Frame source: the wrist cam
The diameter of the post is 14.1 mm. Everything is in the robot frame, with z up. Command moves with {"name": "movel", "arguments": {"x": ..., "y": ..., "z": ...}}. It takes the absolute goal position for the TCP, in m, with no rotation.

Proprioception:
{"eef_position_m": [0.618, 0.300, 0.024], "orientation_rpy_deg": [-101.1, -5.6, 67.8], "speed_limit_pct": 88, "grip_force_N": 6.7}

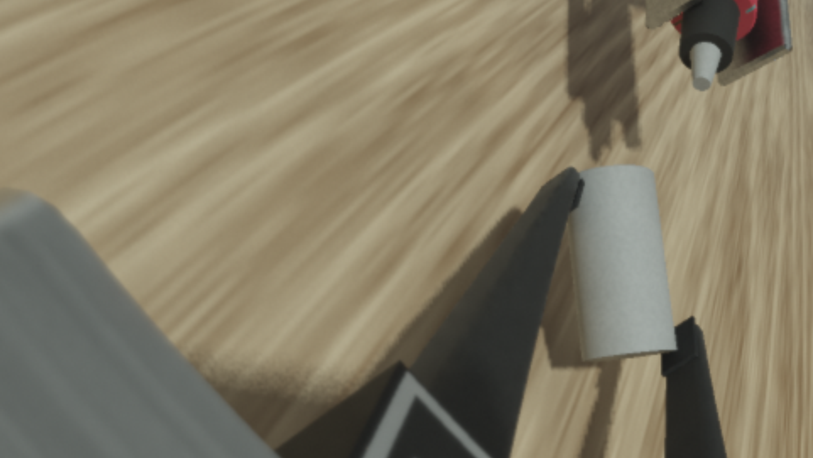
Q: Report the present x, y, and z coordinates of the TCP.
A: [0.618, 0.300, 0.024]
